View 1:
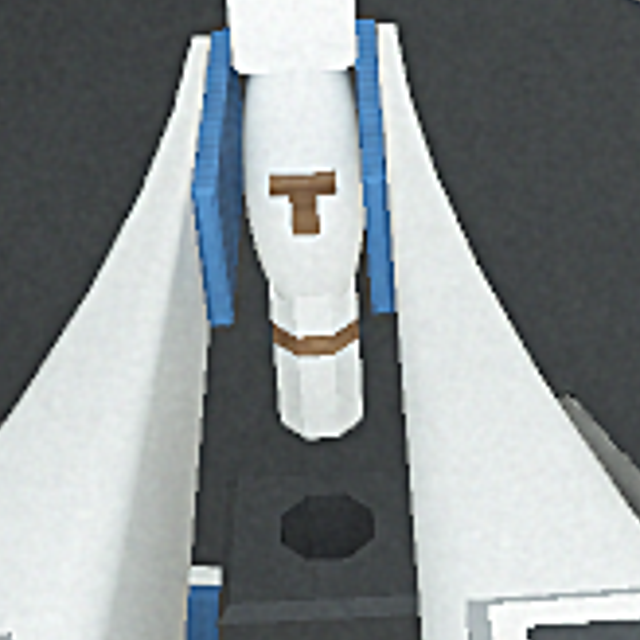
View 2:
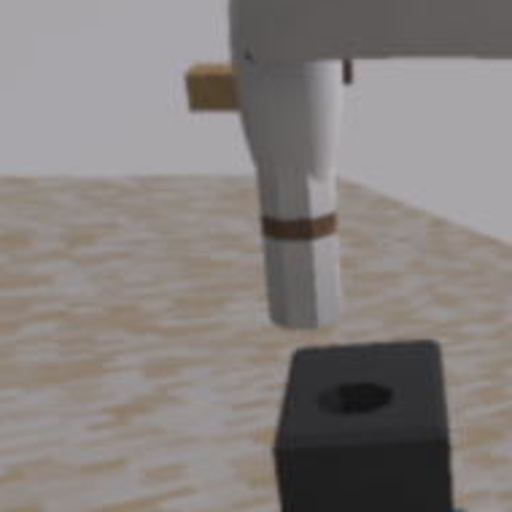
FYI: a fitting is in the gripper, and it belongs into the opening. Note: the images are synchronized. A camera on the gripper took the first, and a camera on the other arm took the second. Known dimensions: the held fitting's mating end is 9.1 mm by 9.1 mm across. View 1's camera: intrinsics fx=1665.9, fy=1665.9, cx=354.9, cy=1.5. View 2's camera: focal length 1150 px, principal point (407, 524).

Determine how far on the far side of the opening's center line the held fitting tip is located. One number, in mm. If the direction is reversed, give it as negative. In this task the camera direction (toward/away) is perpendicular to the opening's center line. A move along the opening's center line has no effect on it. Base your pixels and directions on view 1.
+5
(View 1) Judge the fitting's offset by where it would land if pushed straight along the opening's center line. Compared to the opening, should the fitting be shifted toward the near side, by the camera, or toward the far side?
Toward the near side, 5 mm.
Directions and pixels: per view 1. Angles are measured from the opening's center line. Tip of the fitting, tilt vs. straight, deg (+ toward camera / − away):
-2°
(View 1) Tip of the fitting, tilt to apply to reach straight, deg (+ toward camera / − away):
2°
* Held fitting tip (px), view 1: (322, 413)
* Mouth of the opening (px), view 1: (327, 526)
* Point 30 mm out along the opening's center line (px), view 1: (311, 300)
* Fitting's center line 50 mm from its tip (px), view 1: (293, 12)
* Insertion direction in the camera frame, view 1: [0.05, 0.91, 0.41]
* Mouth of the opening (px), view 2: (353, 398)
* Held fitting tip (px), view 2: (306, 318)
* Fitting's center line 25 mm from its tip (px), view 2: (291, 117)
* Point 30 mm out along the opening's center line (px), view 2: (332, 170)
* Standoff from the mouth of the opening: 11 mm
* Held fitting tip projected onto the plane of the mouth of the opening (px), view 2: (315, 400)
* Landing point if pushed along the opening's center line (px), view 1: (327, 494)
